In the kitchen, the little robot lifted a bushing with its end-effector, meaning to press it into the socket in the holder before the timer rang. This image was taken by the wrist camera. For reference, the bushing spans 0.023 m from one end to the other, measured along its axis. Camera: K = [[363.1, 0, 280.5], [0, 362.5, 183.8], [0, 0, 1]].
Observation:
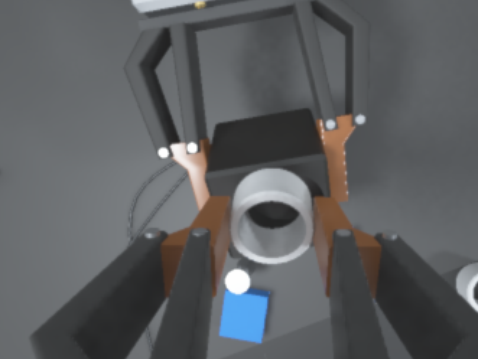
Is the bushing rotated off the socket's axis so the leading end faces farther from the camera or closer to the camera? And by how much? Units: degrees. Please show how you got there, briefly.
Leading end at [272, 203]
20 mm back along its center line: [272, 227]
If it were straight, that would be at [274, 232]
The difference has a component of 4.7 px closer to the camera
At about 1.8 px/mm, that's 4.7 / 1.8 = 2.6 mm
Its rear end leans asin(2.6 / 20) = 7° that way, so its leading end points farther from the camera
Final answer: farther, 7°

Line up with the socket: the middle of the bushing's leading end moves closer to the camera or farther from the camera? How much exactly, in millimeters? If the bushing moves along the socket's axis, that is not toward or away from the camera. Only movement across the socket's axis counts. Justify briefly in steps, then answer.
Leading end at [272, 203], socket at [286, 205]
Gap along the axis ≈ 13.0 mm
Pushed straight in, it lands at [271, 187]
Its miss has a component of 19.0 px closer to the camera
Scale that way ≈ 1.59 px/mm
Offset = 19.0 / 1.59 = 11.9 mm
Final answer: farther, 11.9 mm
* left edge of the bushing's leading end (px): [234, 206]
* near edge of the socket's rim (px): [283, 173]
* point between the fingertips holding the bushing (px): [272, 217]
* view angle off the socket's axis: 38°
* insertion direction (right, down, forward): [-0.06, -0.56, 0.83]
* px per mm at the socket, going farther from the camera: 1.5
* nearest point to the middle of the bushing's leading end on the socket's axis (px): [288, 221]
